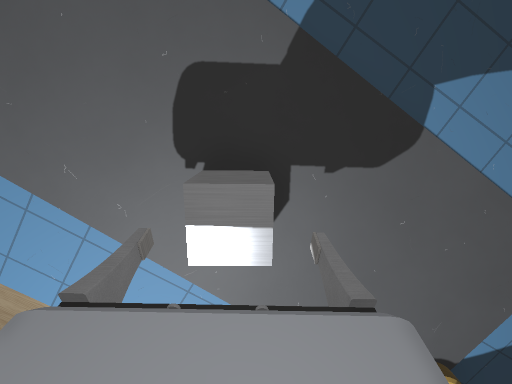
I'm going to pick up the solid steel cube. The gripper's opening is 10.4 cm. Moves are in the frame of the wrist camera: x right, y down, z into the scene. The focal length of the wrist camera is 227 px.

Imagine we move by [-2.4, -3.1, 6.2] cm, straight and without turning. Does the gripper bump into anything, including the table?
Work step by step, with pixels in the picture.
Path of the gripper's tip: [232, 237] to [213, 191]
Height above the table: 7.0 cm to 0.2 cm
After 6.6 cm, the body of the gripper hits the solid steel cube at [272, 249].
Answer: Yes.

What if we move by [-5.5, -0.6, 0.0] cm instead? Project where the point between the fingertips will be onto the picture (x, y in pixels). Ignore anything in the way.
[147, 229]

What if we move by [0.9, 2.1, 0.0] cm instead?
[245, 269]

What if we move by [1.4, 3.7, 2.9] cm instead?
[253, 277]
